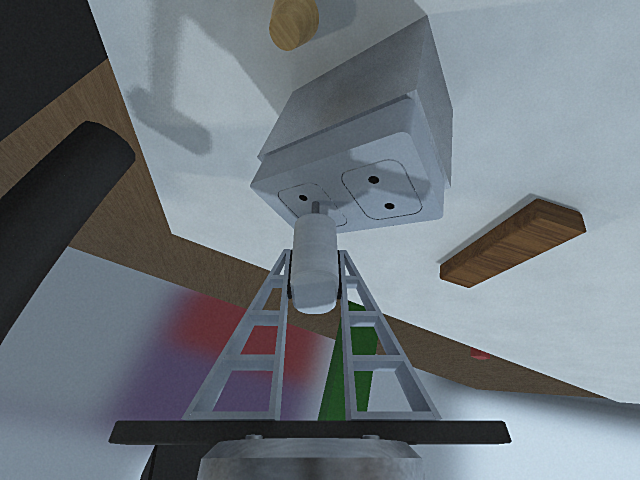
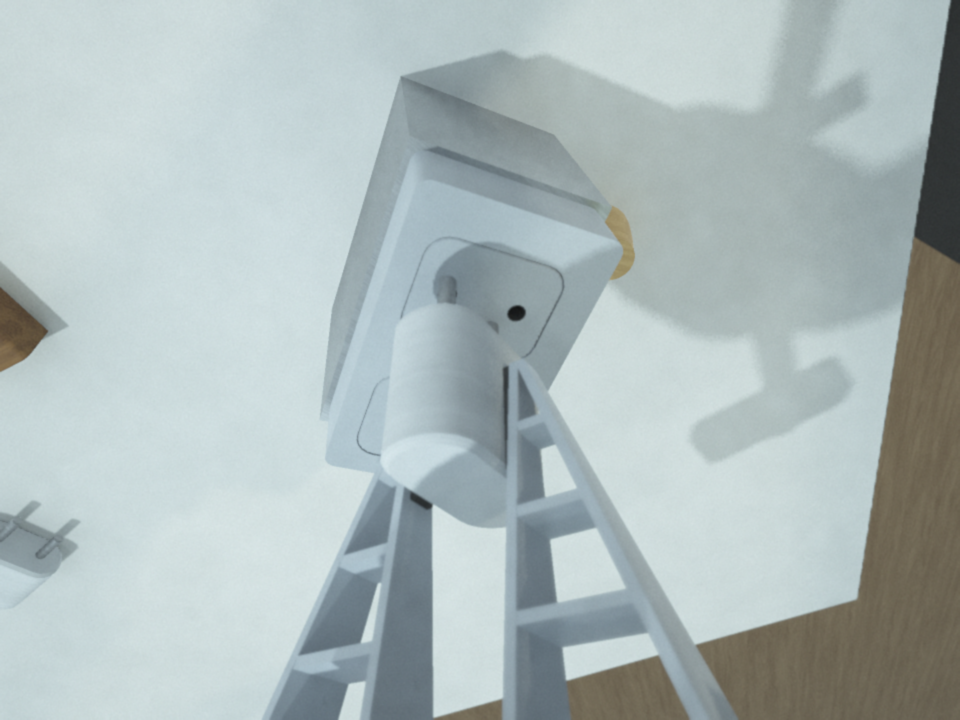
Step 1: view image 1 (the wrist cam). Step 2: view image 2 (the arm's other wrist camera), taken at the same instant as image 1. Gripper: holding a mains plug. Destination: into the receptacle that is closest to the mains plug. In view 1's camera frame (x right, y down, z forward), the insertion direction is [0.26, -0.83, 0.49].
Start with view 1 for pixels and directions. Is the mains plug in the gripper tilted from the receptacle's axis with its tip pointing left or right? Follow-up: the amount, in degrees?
12.6° left
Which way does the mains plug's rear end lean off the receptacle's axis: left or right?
right
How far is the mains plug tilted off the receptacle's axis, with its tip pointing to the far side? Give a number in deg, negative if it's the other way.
11.6
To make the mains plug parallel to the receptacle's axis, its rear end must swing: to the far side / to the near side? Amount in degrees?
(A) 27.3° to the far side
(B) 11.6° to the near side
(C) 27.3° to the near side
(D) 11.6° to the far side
D
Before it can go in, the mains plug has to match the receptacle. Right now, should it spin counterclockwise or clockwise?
counterclockwise
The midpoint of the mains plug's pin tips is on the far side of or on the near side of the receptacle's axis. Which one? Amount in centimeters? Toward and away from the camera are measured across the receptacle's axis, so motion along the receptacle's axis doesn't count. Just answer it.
0.27 cm to the far side
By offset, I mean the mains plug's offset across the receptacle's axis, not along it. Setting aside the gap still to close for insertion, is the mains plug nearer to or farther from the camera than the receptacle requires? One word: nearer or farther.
farther
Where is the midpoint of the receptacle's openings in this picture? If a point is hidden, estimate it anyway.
[312, 208]
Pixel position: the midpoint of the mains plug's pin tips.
[315, 215]
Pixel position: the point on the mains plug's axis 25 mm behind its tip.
[315, 250]
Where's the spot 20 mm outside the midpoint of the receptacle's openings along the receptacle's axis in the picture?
[302, 237]
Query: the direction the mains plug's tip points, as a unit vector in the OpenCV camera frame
[0.00, -0.78, 0.63]
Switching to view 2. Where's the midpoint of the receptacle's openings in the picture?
[482, 303]
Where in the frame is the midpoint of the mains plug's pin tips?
[469, 303]
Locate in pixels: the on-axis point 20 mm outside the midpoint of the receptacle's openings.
[494, 348]
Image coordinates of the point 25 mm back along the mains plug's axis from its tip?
[468, 384]
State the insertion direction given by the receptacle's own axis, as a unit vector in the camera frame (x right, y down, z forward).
[-0.13, -0.58, 0.81]
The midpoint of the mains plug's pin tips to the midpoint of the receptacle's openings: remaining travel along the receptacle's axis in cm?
0.20 cm
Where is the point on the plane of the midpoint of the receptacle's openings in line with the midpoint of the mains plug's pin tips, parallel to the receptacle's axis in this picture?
[468, 299]
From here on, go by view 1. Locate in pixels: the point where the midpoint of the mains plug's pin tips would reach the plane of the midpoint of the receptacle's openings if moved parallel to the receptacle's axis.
[316, 212]
